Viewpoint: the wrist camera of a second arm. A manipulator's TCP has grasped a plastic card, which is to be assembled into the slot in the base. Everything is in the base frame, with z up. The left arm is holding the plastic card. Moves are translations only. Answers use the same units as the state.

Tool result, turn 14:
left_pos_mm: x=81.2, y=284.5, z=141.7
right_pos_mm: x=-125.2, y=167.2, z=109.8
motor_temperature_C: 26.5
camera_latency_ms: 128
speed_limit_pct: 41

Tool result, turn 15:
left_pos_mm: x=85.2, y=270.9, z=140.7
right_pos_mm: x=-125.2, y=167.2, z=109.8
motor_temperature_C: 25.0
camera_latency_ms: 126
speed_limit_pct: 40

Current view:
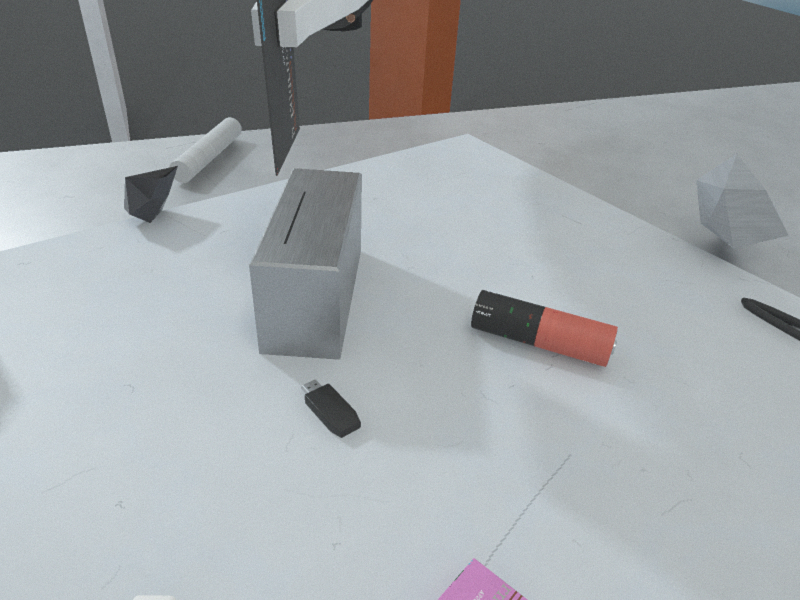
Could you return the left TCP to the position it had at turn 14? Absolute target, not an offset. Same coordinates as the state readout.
x=81.2, y=284.5, z=141.7
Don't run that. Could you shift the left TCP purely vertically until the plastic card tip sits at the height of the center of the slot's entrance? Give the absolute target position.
x=85.2, y=270.9, z=107.9
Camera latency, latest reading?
126 ms
